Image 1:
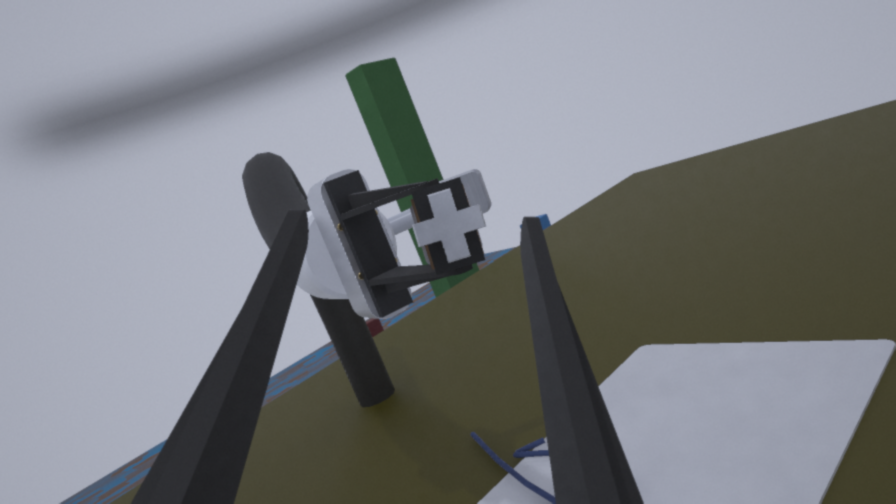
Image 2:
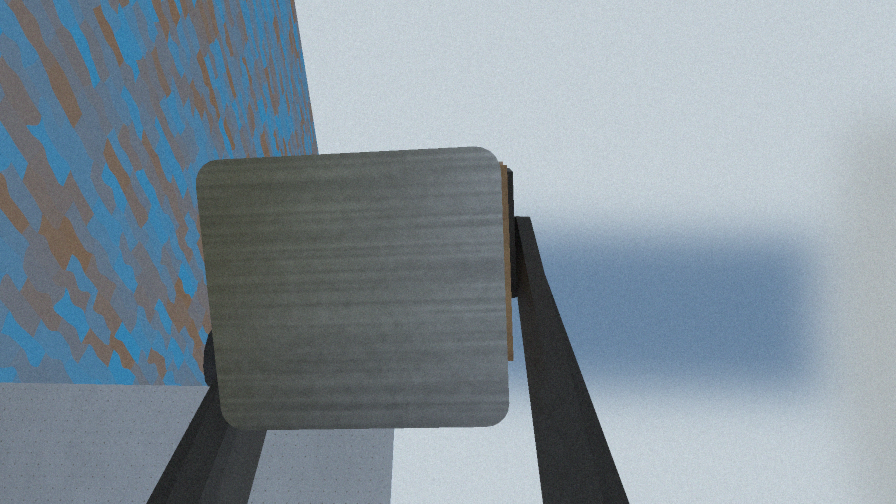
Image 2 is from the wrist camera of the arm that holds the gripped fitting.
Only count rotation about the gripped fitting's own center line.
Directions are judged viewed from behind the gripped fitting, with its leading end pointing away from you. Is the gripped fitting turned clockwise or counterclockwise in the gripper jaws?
Counterclockwise

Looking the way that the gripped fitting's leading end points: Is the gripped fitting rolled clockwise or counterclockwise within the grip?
Counterclockwise

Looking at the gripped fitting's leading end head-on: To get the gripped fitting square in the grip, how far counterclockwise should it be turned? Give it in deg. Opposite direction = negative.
+4.7

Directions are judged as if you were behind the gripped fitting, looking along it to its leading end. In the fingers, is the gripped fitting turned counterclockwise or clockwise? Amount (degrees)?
Counterclockwise, 4.7°
